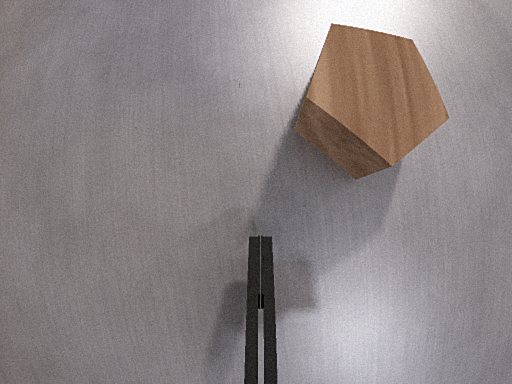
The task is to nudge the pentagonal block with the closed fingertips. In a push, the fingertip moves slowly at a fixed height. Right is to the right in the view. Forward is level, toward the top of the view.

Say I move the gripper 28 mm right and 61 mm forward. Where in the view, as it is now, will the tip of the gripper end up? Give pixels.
(327, 89)

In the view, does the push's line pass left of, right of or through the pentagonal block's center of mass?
Left of it

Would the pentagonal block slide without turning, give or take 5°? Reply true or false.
false

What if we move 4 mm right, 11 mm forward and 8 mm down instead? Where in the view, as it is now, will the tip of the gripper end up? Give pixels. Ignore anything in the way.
(271, 213)

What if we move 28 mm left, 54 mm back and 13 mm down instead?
(200, 353)

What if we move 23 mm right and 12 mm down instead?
(314, 240)

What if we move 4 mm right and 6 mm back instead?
(270, 260)
